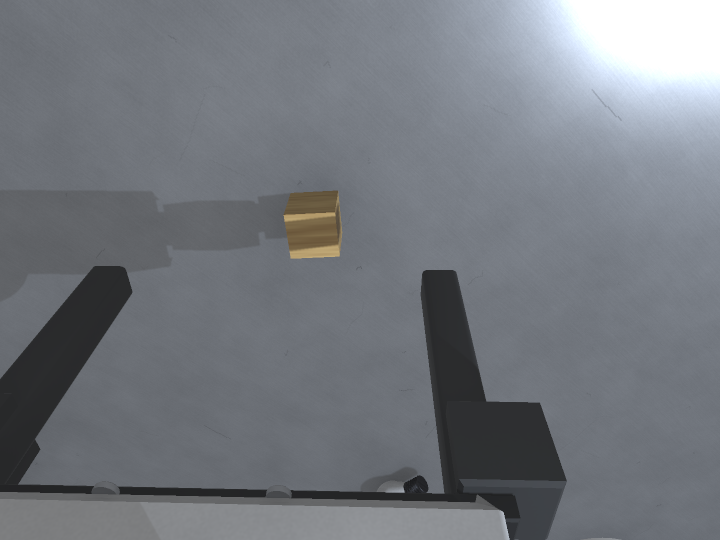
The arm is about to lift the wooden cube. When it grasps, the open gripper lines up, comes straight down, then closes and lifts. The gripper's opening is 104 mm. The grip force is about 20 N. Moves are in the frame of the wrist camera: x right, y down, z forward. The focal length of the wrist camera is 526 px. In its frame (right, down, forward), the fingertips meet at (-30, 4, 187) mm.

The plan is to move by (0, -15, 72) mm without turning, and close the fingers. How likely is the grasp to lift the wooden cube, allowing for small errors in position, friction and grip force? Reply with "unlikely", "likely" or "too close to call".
unlikely

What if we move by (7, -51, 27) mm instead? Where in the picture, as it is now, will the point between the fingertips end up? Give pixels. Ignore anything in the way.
(302, 153)

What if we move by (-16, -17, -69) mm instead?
(153, 214)

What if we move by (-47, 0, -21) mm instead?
(114, 283)

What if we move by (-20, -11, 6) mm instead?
(221, 250)
